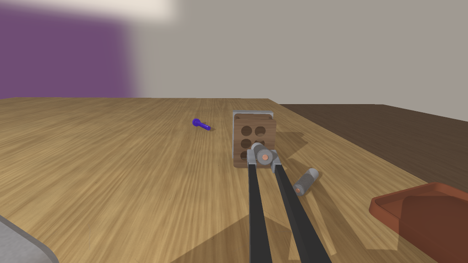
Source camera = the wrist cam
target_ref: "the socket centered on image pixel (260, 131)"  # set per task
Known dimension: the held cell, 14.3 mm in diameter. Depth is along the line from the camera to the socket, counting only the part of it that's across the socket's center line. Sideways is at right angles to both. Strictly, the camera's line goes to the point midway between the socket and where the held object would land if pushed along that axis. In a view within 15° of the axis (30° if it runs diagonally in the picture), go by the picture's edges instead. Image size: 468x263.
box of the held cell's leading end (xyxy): [251, 142, 263, 154]
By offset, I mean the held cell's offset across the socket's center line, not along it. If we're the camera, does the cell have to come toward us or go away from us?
toward us
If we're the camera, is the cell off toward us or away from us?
away from us
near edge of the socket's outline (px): (258, 126)
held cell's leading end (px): (257, 148)
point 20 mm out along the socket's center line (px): (262, 136)
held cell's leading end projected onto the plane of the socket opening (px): (253, 136)
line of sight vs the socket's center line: 19°
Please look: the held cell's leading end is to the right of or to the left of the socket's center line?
left
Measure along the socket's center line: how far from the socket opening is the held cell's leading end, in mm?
Unclear at this size: roughly 37 to 64 mm. A closer look would help.
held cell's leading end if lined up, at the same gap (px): (265, 143)
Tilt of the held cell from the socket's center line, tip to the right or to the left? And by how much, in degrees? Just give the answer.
left, 6°
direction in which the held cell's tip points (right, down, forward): [-0.01, -0.06, 1.00]
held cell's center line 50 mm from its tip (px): (265, 157)
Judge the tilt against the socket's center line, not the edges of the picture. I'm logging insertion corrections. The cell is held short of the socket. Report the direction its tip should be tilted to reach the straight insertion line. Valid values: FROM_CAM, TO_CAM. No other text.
TO_CAM
